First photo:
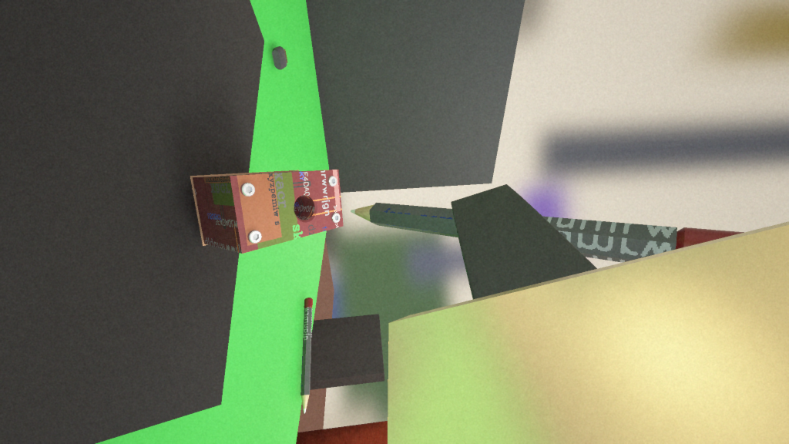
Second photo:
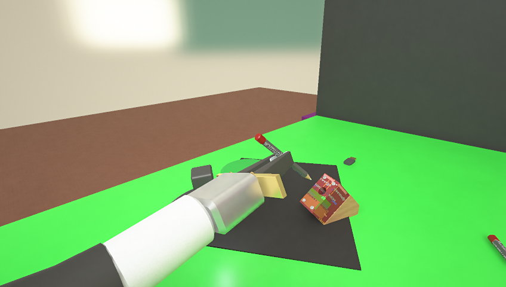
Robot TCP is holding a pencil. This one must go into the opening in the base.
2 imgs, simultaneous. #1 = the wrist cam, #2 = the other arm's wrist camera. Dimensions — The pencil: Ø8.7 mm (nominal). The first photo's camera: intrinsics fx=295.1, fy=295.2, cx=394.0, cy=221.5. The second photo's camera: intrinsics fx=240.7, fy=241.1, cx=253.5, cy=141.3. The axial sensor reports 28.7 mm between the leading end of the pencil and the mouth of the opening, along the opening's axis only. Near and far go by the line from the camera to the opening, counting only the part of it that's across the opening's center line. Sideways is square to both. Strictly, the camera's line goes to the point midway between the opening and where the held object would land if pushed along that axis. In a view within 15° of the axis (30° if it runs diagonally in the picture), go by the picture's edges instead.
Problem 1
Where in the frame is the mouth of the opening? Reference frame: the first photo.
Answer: [305, 207]

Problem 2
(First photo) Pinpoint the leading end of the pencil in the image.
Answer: [351, 211]

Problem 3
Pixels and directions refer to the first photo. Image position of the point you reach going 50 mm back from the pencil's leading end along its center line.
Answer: [464, 224]

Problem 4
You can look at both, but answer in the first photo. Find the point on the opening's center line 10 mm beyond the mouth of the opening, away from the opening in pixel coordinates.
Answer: [320, 208]

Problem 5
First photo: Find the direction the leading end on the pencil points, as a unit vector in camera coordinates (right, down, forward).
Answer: [-0.76, -0.10, 0.65]

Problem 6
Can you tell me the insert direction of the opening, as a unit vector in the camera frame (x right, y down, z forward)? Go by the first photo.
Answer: [-0.81, -0.07, 0.58]

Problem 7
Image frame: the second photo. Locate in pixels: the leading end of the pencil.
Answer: [311, 179]

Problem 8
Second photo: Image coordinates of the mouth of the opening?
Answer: [321, 190]

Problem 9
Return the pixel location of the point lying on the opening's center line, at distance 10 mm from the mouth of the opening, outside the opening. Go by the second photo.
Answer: [318, 186]

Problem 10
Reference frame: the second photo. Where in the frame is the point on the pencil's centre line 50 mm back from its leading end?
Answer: [288, 161]

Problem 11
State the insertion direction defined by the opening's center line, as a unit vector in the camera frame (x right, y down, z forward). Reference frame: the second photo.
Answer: [0.62, 0.60, 0.51]

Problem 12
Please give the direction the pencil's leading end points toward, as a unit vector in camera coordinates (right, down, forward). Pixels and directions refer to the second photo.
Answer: [0.67, 0.52, 0.52]

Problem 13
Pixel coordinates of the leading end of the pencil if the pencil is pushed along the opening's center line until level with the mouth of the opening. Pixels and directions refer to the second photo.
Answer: [321, 190]

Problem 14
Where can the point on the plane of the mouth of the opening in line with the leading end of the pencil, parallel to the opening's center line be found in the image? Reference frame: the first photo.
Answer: [305, 208]

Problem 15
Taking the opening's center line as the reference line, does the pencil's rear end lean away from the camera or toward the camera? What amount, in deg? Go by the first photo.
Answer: Toward, 5 degrees

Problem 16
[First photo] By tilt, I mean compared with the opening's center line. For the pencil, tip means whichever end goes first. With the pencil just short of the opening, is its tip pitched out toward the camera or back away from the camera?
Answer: Back away from the camera

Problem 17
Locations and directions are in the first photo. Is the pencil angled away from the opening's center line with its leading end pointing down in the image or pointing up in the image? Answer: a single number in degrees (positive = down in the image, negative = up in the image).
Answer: -2

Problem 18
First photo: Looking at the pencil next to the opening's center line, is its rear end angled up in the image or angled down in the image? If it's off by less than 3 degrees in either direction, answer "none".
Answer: none
